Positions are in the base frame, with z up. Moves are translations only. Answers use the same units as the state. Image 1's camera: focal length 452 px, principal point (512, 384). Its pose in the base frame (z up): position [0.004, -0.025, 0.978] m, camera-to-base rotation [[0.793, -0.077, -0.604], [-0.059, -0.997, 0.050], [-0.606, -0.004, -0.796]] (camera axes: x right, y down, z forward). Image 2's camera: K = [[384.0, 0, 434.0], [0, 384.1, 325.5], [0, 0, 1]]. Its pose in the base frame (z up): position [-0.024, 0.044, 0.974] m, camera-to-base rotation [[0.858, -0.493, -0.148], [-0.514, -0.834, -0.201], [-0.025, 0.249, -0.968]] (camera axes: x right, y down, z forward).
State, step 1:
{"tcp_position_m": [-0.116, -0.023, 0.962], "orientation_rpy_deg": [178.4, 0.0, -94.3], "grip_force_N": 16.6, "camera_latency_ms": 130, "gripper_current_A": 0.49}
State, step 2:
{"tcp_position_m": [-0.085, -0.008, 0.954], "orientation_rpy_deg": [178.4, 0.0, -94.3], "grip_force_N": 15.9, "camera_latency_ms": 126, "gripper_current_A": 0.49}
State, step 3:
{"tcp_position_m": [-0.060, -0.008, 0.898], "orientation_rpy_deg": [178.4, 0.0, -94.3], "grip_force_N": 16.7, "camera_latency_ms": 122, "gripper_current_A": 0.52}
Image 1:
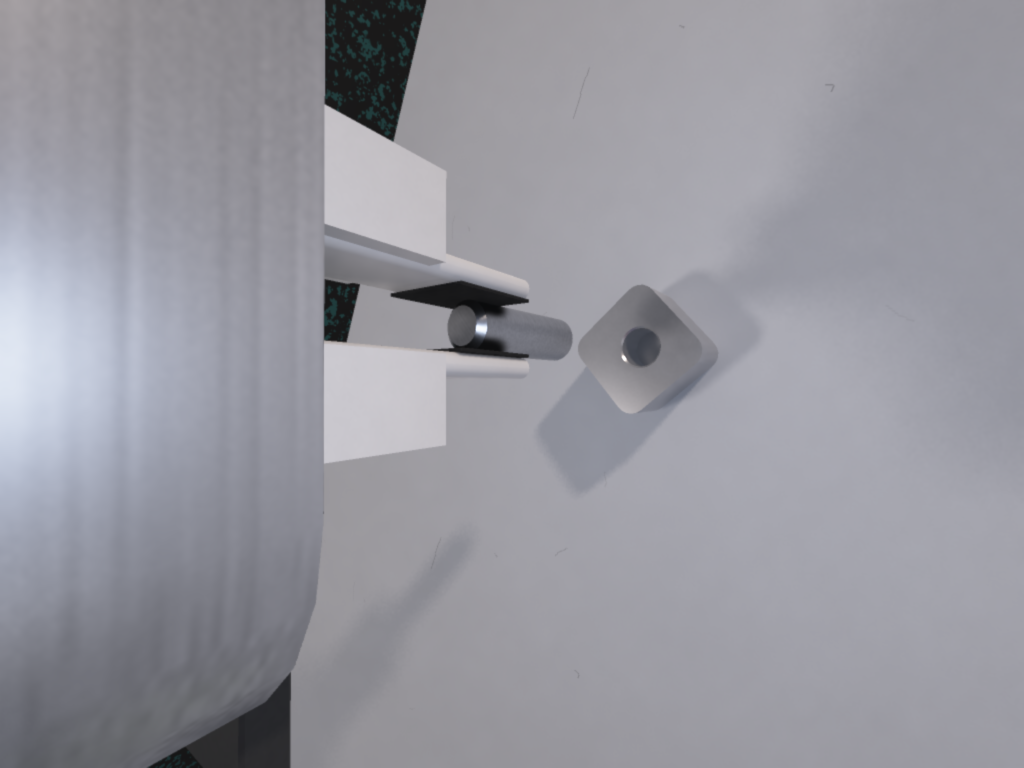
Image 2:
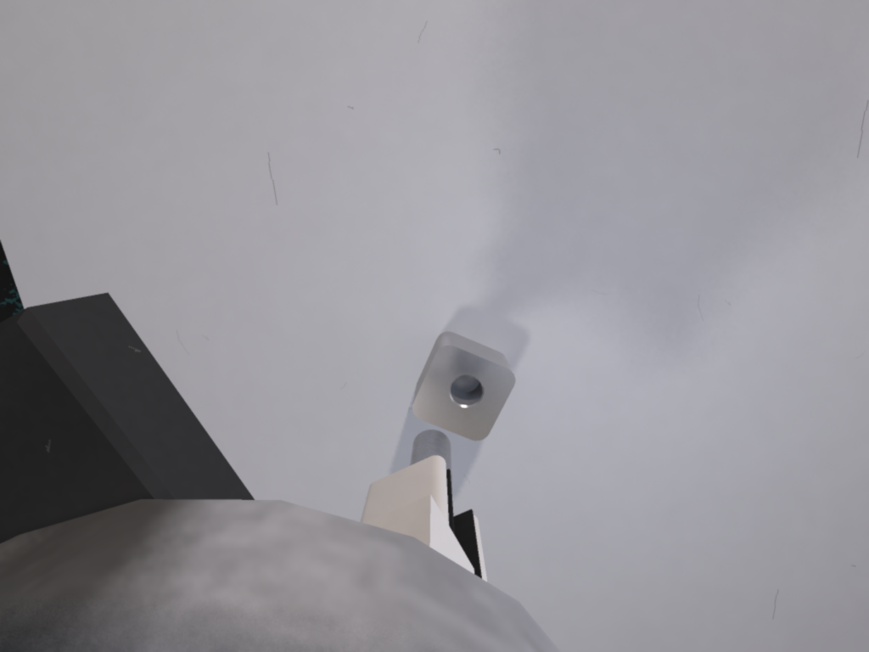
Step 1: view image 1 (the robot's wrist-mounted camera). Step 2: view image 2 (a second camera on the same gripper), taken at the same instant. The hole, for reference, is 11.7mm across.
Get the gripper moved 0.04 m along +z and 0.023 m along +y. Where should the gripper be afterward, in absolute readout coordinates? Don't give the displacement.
[-0.060, 0.015, 0.938]
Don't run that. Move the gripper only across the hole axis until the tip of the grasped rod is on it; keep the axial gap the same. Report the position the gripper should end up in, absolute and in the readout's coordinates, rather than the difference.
[-0.047, -0.010, 0.898]
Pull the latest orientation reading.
[178.4, 0.0, -94.3]
